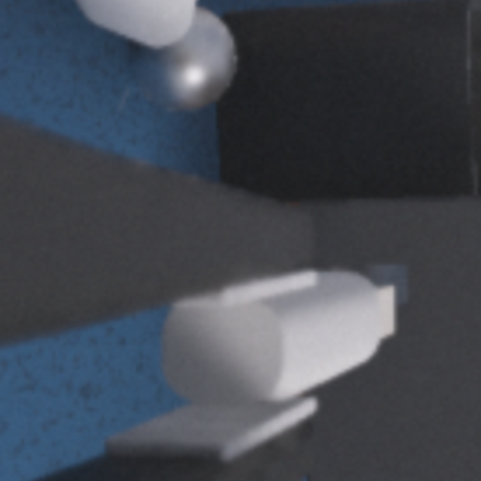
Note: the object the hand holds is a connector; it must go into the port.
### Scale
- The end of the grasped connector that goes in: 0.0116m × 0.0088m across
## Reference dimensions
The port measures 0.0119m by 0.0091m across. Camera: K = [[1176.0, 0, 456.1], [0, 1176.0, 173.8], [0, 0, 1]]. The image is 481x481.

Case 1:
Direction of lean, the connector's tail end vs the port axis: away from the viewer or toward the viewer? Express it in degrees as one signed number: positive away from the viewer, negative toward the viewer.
-1.3
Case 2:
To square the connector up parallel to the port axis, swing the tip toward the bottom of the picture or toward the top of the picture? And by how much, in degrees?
0.3° up
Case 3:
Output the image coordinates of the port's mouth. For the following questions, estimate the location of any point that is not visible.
(369, 287)
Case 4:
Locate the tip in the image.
(355, 308)
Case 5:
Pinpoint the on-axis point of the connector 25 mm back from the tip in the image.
(301, 325)
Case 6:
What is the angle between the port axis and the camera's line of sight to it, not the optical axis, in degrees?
16.3
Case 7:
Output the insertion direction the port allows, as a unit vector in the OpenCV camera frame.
[0.20, 0.02, 0.98]
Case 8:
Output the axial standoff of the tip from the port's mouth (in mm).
10.1
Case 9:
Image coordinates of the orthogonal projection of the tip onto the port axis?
(350, 293)
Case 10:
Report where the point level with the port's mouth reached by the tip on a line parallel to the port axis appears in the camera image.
(373, 302)
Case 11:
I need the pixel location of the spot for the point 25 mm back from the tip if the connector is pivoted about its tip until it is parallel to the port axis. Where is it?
(297, 327)
